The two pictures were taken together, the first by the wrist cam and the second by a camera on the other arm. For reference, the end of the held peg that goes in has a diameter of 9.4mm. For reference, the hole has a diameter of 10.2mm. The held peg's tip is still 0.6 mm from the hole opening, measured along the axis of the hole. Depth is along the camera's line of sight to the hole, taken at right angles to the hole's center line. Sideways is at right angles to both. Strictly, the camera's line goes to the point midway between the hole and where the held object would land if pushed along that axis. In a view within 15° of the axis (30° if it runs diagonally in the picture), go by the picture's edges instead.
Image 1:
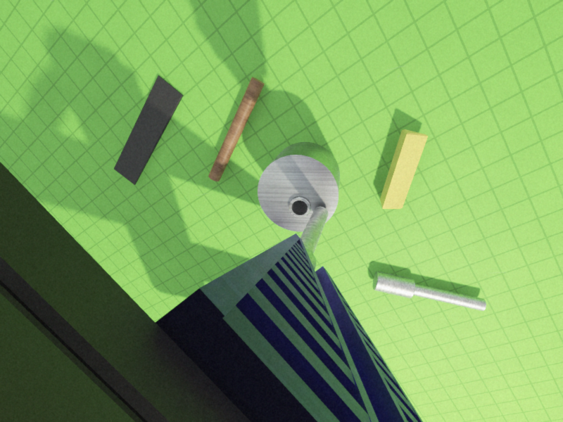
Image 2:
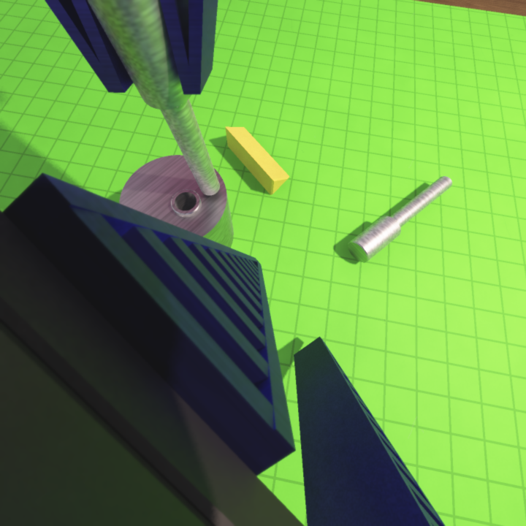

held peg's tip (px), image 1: (320, 213)
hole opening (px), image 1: (299, 207)
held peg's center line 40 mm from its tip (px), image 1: (306, 246)
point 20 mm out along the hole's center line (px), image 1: (294, 221)
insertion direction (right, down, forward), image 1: [0.20, -0.40, 0.90]
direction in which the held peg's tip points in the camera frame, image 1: [0.30, -0.40, 0.87]
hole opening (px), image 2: (185, 201)
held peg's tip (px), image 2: (210, 186)
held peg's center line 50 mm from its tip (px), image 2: (171, 97)
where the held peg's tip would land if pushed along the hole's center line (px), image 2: (210, 187)
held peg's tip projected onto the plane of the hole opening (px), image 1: (320, 213)
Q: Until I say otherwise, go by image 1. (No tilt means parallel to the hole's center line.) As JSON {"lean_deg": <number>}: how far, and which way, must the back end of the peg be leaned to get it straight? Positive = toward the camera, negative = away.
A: {"lean_deg": 2}
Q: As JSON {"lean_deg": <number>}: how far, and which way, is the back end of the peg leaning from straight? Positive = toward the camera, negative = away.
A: {"lean_deg": -2}
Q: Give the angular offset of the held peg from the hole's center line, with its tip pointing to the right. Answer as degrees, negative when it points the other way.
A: +5
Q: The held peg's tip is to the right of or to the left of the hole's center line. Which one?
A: right
